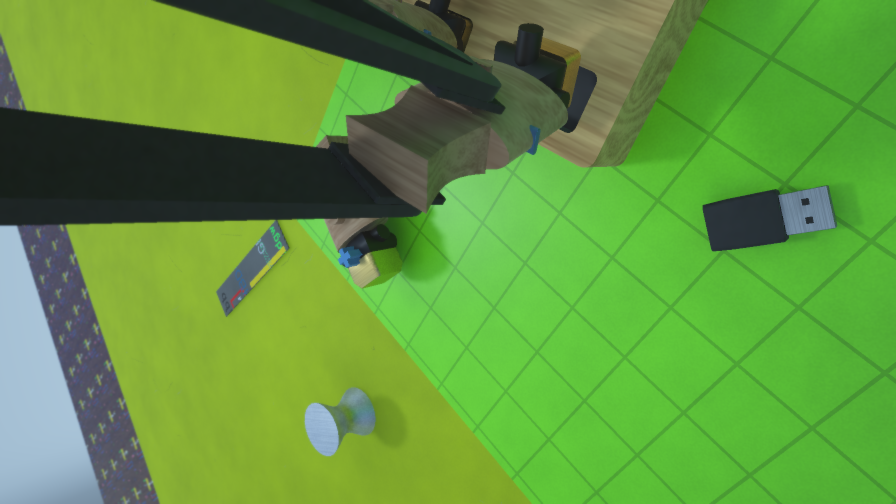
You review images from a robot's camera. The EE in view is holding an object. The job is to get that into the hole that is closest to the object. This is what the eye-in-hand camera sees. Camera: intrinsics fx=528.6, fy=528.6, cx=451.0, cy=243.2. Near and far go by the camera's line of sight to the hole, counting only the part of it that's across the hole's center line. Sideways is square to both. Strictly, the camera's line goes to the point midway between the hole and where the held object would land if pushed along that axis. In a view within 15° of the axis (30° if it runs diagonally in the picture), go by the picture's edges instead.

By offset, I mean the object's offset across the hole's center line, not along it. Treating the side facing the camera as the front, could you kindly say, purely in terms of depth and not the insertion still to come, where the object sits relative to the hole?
In front of it
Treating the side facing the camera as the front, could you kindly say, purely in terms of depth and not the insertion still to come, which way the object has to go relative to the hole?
Toward the back
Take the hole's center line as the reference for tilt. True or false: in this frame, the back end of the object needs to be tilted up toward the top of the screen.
True
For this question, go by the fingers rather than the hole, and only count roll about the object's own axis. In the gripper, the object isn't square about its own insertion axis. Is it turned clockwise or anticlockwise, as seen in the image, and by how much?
anticlockwise, 14.7°
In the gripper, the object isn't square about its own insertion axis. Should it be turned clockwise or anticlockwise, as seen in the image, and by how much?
clockwise, 14.7°
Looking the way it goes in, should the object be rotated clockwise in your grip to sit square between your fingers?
Yes
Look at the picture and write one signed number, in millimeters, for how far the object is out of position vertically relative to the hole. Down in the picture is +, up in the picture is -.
-7 mm
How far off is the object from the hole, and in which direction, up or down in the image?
7 mm up
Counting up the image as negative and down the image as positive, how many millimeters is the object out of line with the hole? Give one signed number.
-7 mm
